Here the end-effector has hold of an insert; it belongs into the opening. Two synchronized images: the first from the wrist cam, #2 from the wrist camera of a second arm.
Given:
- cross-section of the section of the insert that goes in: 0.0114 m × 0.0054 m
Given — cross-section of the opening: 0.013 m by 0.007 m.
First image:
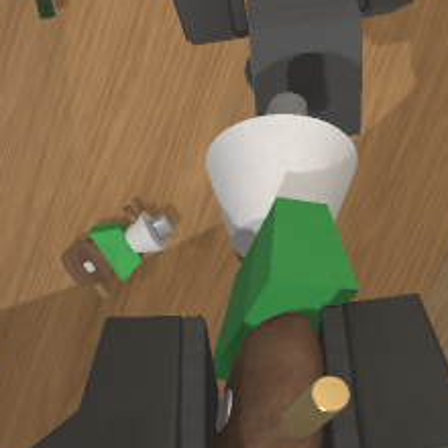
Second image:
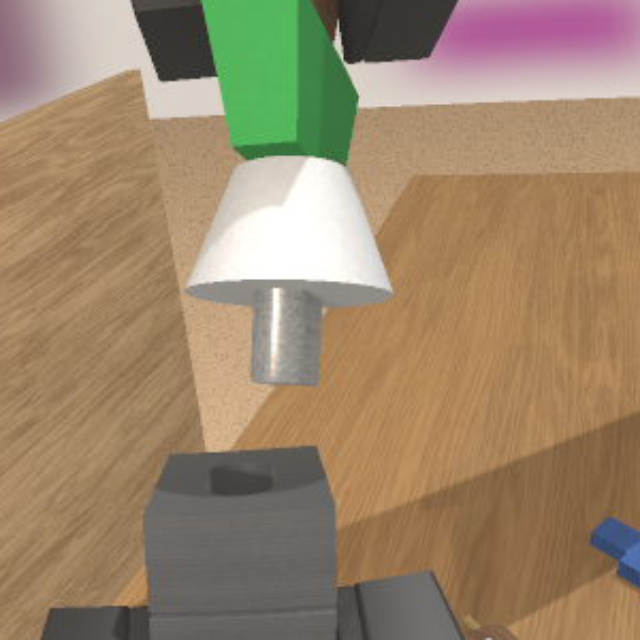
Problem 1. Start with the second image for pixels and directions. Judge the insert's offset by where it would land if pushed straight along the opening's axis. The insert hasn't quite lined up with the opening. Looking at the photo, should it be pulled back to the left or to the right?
It should be pulled back to the left.

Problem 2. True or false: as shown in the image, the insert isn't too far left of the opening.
True

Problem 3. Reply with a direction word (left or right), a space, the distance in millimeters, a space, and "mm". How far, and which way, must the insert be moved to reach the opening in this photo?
left 5 mm

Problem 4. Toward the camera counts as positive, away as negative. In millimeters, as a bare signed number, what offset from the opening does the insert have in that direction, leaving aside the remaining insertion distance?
2

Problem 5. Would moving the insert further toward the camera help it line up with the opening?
No

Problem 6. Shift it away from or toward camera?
Away

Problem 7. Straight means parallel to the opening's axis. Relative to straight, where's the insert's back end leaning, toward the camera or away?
It's leaning away from the camera.

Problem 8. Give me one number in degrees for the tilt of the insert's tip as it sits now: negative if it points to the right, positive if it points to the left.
+6°
